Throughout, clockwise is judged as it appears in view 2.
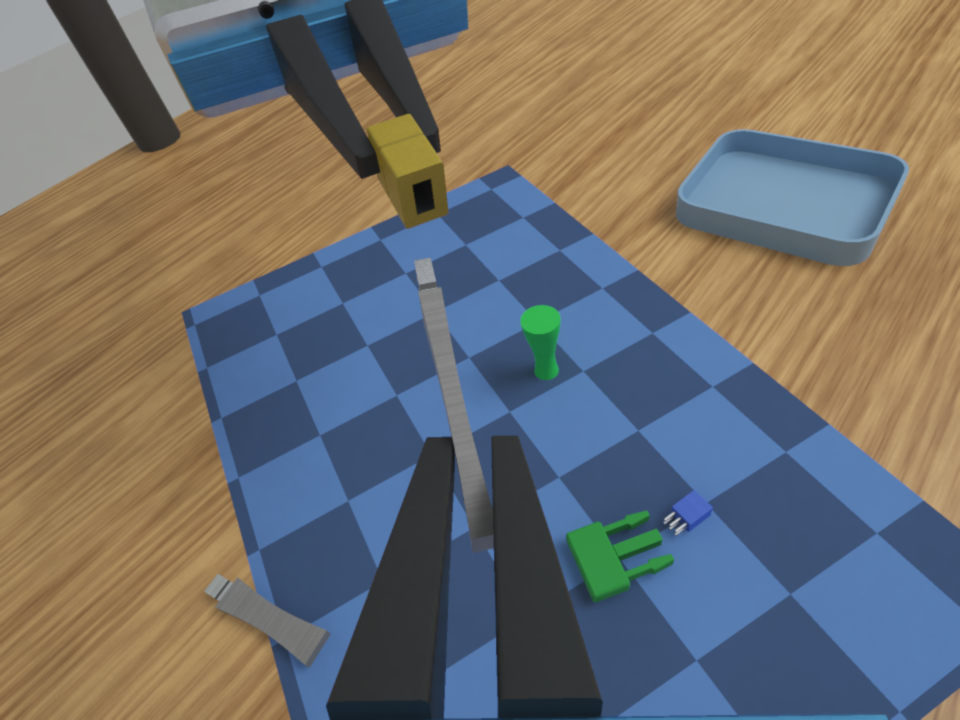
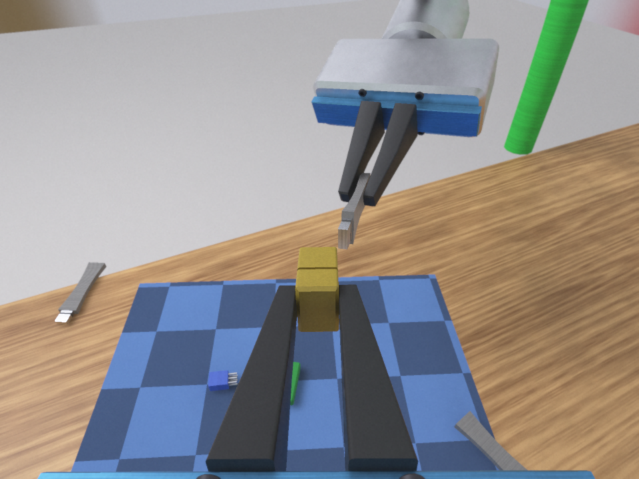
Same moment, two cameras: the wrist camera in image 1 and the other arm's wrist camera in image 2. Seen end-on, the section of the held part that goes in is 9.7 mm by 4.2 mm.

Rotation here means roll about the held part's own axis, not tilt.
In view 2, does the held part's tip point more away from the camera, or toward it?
toward
